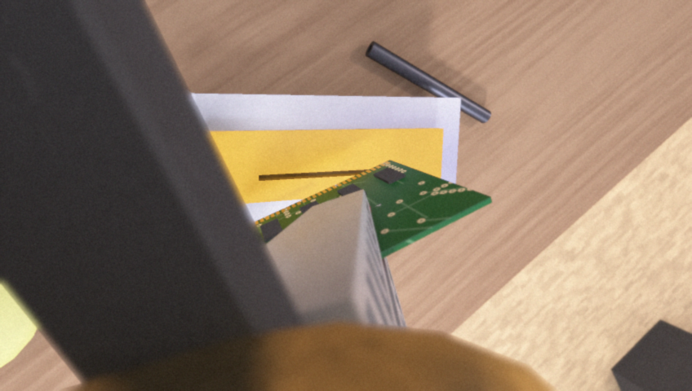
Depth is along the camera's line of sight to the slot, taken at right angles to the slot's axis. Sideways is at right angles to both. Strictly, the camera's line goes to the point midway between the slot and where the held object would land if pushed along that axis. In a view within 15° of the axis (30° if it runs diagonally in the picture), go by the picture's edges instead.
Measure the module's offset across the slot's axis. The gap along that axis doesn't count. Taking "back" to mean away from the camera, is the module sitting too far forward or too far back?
too far forward

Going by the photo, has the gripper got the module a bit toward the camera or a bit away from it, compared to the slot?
A bit toward the camera, 11 mm.

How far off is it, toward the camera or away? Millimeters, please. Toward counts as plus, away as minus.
+11 mm

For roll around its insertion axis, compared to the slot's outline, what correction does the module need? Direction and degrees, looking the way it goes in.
Clockwise 21°

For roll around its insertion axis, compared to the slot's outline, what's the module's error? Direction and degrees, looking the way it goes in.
Counterclockwise 21°

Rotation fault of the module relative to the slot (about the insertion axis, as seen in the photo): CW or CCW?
CCW

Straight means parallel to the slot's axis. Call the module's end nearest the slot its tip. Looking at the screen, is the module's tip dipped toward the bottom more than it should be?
No

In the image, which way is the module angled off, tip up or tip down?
Tip up

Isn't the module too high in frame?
No

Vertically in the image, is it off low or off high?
Low

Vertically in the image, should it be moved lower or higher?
Higher
